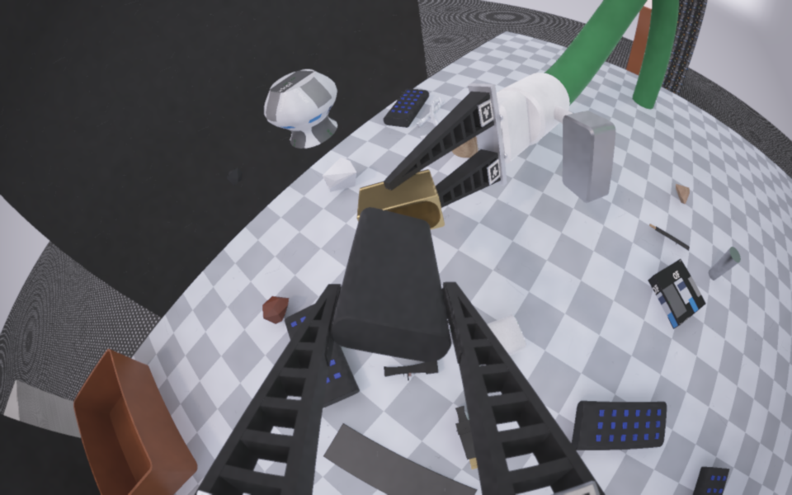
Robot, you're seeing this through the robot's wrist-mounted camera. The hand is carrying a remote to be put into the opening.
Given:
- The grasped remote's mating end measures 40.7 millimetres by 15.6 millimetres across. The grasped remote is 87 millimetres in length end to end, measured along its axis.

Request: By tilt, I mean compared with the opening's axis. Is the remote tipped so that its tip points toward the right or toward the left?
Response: Its tip points toward the right.

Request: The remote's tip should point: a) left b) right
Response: a

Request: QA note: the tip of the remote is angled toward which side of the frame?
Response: Right

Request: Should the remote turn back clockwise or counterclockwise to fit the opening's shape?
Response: counterclockwise

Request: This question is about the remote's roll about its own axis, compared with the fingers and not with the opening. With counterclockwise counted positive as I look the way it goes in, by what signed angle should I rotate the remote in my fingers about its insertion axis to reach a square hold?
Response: 15°

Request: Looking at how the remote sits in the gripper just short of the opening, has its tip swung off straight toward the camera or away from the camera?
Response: Its tip has swung 11° away from the camera.

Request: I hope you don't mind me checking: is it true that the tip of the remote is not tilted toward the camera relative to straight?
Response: Yes

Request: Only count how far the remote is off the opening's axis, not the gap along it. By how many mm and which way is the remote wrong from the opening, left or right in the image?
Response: 4 mm left

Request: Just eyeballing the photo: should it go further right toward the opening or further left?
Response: It should go further right.

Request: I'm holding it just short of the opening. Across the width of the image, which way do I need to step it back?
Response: To the right.
